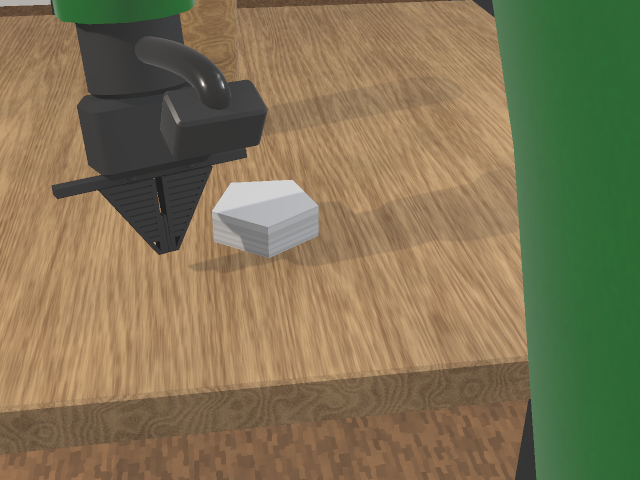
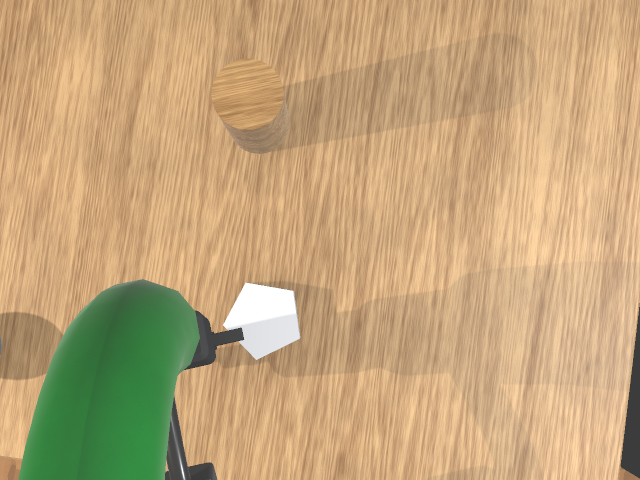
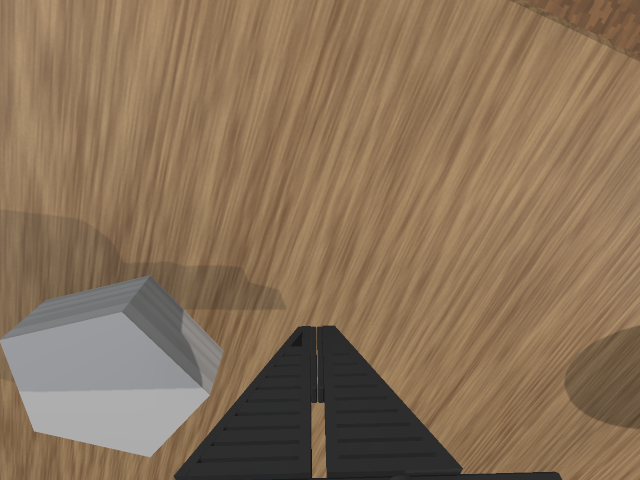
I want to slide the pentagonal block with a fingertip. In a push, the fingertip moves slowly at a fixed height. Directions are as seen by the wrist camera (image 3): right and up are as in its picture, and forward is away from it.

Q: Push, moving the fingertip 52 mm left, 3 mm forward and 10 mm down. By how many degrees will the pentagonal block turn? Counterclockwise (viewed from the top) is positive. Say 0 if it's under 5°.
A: 0

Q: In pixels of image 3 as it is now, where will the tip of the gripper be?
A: [169, 358]

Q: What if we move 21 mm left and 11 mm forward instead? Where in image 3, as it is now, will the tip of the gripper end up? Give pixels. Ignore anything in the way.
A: [261, 326]

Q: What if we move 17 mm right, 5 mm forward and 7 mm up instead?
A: [362, 311]

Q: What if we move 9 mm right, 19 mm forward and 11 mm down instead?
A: [339, 348]

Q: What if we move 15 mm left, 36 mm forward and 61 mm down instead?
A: [283, 451]
